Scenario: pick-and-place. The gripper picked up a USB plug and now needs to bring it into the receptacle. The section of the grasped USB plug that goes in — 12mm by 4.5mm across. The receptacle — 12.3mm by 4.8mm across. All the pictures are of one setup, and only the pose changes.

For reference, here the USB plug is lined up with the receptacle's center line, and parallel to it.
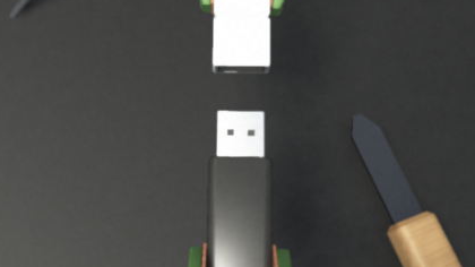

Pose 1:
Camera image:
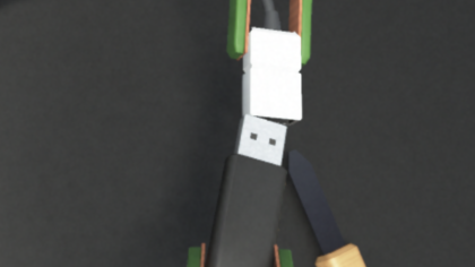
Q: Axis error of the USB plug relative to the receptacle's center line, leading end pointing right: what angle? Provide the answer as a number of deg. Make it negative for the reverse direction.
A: 9
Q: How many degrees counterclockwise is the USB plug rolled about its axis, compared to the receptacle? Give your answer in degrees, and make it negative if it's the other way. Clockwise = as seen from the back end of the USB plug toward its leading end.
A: 2
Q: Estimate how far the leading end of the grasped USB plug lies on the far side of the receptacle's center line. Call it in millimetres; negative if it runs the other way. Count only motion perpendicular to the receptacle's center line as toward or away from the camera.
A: -3.5

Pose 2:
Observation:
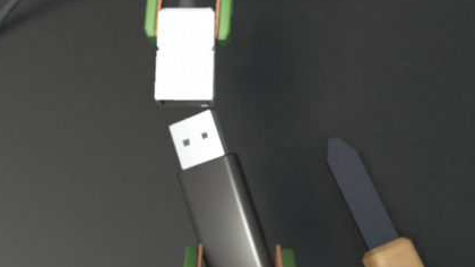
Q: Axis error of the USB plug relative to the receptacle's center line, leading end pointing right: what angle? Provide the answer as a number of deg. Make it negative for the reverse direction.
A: -19
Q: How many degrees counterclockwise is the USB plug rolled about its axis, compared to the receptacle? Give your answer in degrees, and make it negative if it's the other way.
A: 20
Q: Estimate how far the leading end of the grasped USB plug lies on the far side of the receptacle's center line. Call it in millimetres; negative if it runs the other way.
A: -0.8

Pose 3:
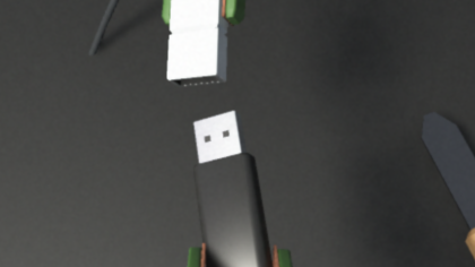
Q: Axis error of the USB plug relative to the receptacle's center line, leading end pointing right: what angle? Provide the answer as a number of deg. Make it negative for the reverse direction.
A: -10
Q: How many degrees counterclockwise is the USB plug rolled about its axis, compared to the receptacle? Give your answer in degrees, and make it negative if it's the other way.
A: 1
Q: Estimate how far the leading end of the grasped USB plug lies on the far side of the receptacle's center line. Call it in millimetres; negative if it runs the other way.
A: -2.1

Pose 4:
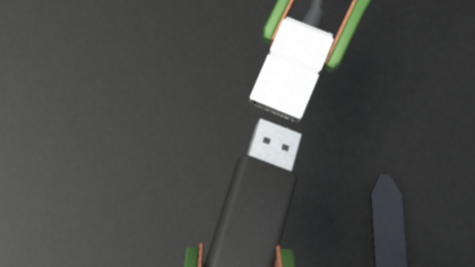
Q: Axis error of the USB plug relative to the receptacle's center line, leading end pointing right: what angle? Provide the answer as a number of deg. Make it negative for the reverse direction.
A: -5
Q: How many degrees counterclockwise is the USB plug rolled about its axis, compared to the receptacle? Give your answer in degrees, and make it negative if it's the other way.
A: -8

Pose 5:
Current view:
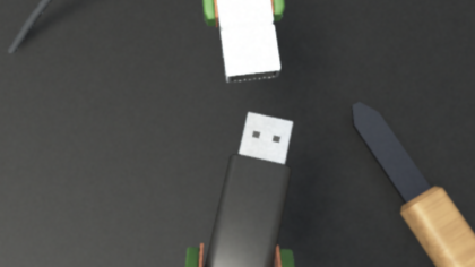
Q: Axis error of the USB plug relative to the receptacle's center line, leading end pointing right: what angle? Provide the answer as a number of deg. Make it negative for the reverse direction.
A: 19
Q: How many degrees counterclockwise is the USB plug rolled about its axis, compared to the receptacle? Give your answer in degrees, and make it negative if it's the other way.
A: 0
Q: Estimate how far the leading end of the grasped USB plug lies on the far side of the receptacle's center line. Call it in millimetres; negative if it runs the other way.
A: -5.4

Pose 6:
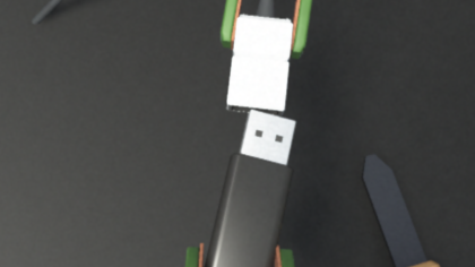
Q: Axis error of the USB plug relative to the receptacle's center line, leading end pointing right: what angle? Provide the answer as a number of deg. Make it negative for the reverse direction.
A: 6
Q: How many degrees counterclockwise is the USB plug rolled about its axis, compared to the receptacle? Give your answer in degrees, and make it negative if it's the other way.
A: -7
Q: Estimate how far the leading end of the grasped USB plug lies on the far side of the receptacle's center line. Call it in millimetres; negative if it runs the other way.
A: -0.7

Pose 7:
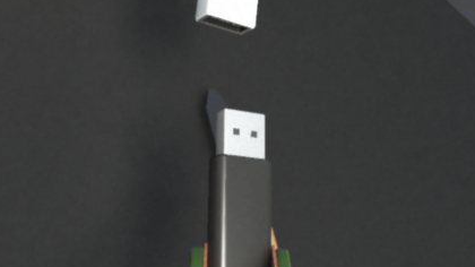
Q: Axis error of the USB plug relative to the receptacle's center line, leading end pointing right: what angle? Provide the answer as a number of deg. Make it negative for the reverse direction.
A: -5
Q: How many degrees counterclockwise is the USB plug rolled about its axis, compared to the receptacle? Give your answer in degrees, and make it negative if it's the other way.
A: 1
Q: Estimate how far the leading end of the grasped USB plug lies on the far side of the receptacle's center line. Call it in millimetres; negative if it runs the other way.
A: 0.3
